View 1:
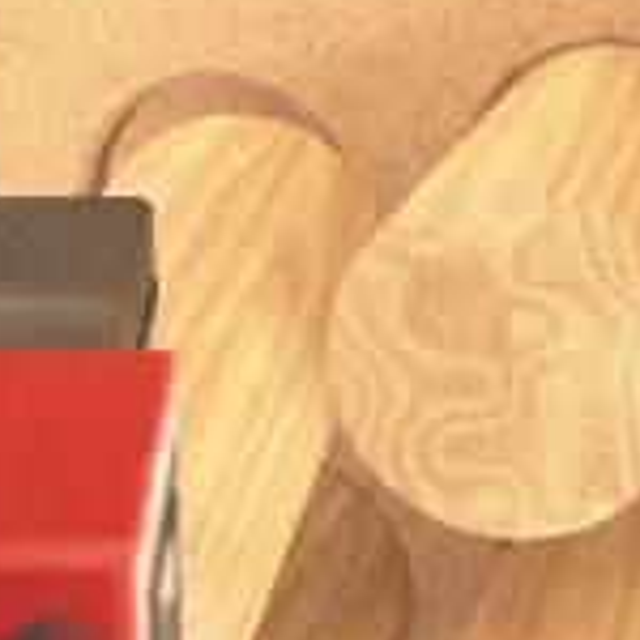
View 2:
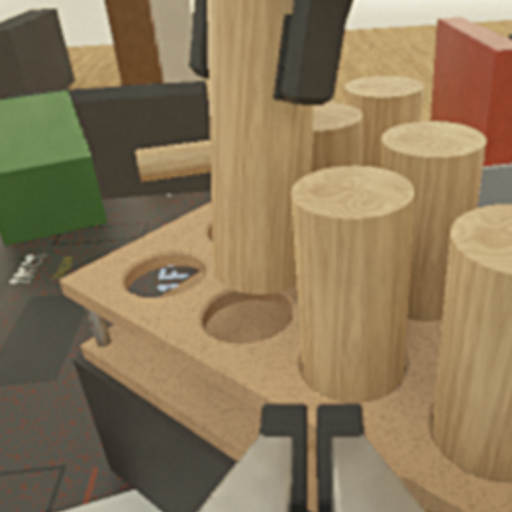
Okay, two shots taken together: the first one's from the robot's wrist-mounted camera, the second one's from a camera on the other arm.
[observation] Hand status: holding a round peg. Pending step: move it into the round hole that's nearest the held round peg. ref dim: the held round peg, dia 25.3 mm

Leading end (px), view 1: x=242, y=258
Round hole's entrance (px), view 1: x=219, y=221
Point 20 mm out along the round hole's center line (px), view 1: x=145, y=282
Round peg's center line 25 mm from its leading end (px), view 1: x=183, y=356
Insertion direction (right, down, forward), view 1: [0.26, -0.30, 0.92]
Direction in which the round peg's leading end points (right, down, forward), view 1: [0.14, -0.33, 0.93]
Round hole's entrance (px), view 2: x=247, y=311
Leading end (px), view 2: x=259, y=270
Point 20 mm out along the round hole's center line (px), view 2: x=240, y=251
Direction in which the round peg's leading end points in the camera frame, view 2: [-0.06, 0.89, 0.45]
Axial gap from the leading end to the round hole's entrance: 11 mm
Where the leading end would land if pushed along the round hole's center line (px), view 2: x=262, y=302
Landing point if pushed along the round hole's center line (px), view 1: x=279, y=224

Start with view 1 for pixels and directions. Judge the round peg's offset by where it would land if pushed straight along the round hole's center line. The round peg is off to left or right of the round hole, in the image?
Right

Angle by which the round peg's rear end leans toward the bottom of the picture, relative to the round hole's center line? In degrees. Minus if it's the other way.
+1

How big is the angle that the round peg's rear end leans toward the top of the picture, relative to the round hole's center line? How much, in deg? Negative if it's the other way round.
-1

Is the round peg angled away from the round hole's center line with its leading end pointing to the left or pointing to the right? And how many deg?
Left, 7 deg

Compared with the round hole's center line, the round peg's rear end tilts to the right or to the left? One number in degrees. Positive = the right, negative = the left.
+7

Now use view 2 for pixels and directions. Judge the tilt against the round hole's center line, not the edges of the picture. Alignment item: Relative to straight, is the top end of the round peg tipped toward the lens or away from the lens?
The top end is tipped 3° away from the lens.

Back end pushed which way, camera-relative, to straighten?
Toward the camera.
